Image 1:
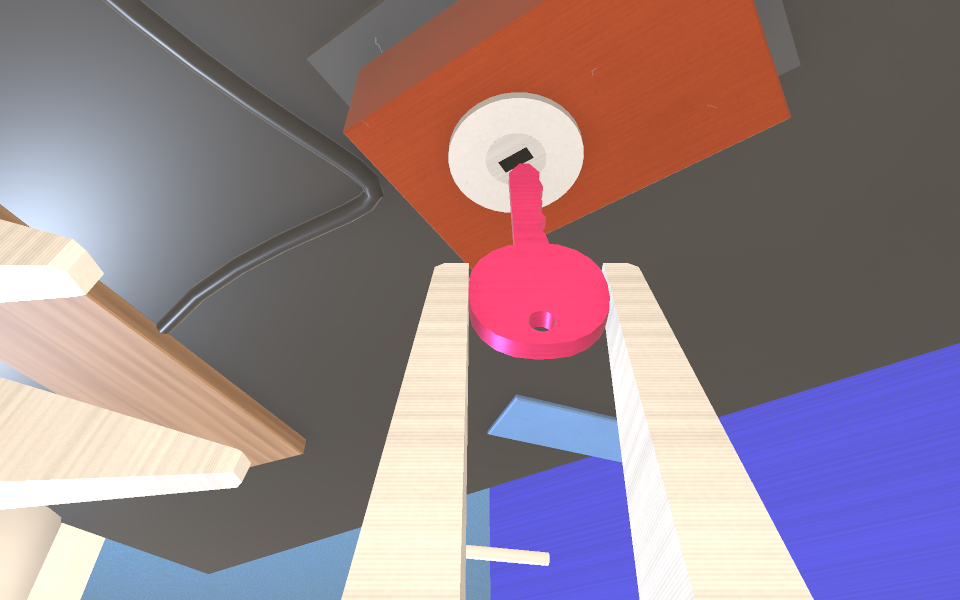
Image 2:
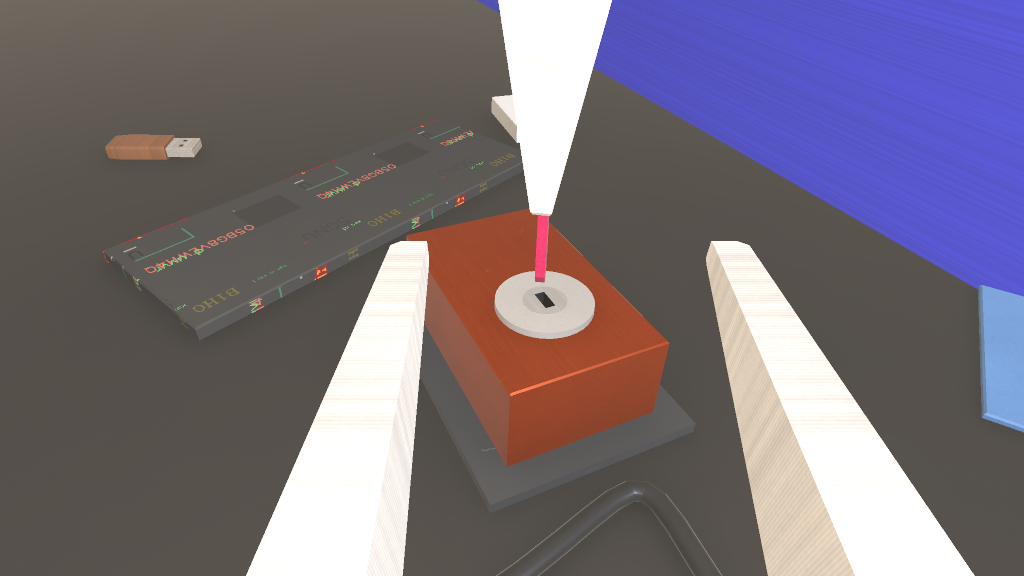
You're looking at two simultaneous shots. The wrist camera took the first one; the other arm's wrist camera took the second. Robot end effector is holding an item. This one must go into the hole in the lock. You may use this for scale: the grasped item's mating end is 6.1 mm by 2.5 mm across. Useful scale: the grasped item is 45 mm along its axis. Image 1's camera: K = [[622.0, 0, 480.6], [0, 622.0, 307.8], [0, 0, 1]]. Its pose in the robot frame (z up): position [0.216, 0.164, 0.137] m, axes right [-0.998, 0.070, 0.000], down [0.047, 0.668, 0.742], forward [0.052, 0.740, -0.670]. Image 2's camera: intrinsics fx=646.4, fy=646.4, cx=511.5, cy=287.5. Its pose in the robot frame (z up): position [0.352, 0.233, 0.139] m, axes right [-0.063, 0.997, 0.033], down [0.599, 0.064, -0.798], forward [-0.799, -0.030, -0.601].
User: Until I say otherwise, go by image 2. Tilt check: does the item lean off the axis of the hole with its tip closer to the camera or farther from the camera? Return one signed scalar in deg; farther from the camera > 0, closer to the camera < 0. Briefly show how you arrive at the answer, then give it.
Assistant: If it were straight, the item would be seen about 54° from end-on
It's seen about 55° from end-on
Its back end leans 55 - 54 = 1° farther from the camera, so its tip points closer to the camera
Final answer: -1
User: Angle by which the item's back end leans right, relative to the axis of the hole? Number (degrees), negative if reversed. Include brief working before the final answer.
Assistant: Tip at (540, 280)
10 mm back along its center line: (542, 248)
If it were straight, that would be at (542, 248)
The difference has a component of 0.5 px left
At about 3.89 px/mm, that's 0.5 / 3.89 = 0.1 mm
Its back end leans asin(0.1 / 10) = 1° that way, so its tip points right
Final answer: -1
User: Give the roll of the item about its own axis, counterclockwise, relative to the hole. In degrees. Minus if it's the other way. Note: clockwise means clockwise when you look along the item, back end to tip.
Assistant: -33
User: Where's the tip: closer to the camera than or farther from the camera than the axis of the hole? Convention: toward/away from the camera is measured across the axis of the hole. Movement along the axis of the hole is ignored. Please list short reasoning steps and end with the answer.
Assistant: Image 2: tip at (540, 280), hole at (544, 299)
Image 1: tip at (524, 169), hole at (515, 160)
Let g be the gap along the axis, d the offset away from image 2's camera, and s the offset to the right in image 2
s ≈ -1.6 mm
In image 2 it looks 5.1 mm out along the axis: 0.79 g + 0.61 d = 5.1
In image 1 it looks 1.4 mm across the axis (right is positive): 1.0 d - 0.05 s = 1.4
Solving: g = 5.4 mm, d = 1.3 mm
Final answer: farther
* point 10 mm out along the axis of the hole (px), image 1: (517, 190)
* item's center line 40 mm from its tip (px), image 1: (540, 324)
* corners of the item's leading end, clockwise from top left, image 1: (519, 163), (529, 163), (528, 174), (518, 174)
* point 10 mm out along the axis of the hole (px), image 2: (547, 269)
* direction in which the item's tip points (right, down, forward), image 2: [-0.02, 0.81, 0.59]
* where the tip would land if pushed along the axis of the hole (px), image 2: (538, 296)
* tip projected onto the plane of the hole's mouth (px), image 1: (522, 152)
